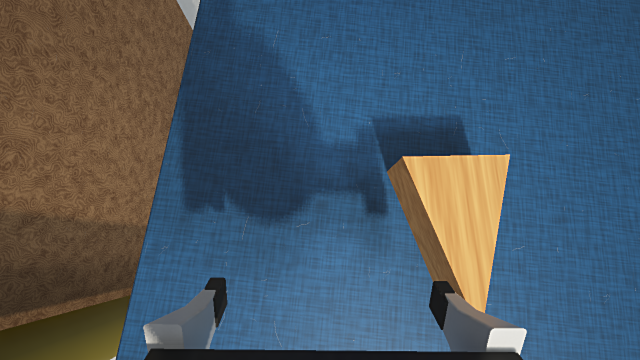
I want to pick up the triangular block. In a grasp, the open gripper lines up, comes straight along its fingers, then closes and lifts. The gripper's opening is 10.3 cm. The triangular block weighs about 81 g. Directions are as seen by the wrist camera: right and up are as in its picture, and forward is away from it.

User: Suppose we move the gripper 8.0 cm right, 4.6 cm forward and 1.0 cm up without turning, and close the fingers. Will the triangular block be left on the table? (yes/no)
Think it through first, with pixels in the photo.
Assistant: Open fingertips: (370, 248) and (524, 251)
Their height above the table: 1.4 cm
Way in: clear.
The fingers overlap it by 3.2 cm from their tips.
Width at the pads: 3.3 cm
Once gripped, the pads press on it about 20° from head-on.
Weight: about 81 g
Center of mass: (449, 214)
The pads can hold that.
Answer: no
